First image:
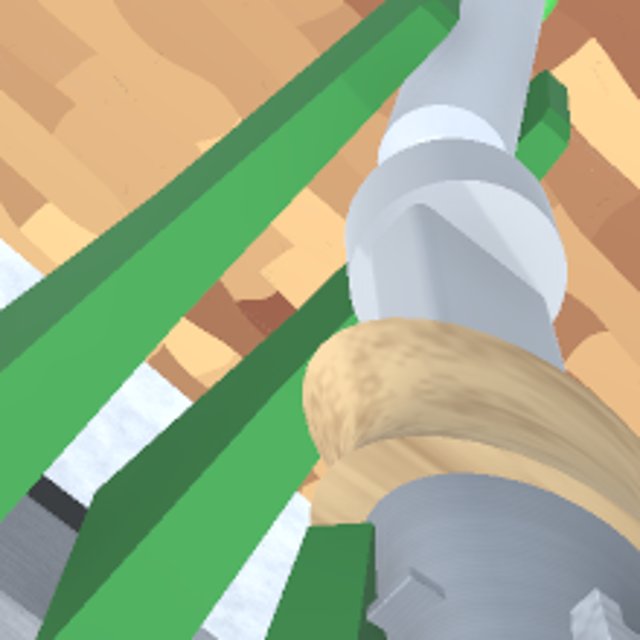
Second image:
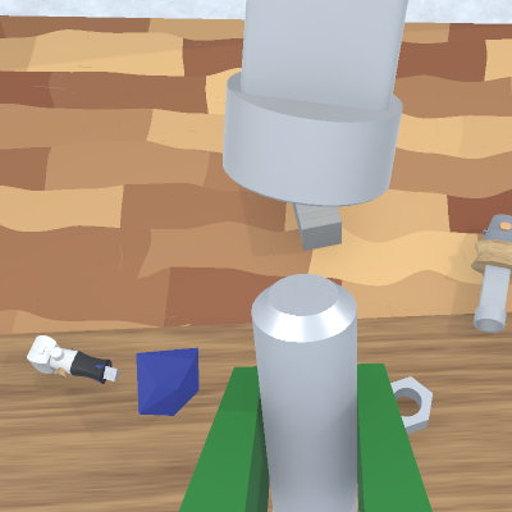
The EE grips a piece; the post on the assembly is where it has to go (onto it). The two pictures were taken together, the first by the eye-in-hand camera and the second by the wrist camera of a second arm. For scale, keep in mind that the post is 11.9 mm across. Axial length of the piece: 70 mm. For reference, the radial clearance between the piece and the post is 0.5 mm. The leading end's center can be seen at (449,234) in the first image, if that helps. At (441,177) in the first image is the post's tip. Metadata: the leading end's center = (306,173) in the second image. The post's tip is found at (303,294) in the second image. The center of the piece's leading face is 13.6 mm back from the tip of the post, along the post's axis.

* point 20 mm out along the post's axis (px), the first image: (412,280)
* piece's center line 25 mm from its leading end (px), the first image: (482,389)
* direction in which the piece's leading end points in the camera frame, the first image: [-0.14, -0.56, 0.82]
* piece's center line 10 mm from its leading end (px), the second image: (318,74)
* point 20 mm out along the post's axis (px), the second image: (294,124)
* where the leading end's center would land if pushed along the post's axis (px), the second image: (311,281)
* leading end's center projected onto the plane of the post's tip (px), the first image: (466,167)

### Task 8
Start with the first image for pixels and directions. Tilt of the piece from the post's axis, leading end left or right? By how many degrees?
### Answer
11° left

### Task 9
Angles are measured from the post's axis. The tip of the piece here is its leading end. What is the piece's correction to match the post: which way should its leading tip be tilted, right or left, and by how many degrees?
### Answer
Right, 11 degrees

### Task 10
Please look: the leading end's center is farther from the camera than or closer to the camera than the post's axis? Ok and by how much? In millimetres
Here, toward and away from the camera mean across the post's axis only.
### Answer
1.6 mm closer

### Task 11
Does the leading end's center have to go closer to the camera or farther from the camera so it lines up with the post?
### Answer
farther

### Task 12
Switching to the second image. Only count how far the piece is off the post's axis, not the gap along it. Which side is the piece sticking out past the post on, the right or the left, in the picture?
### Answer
right

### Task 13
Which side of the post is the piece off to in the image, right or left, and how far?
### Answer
Right, 1.0 mm
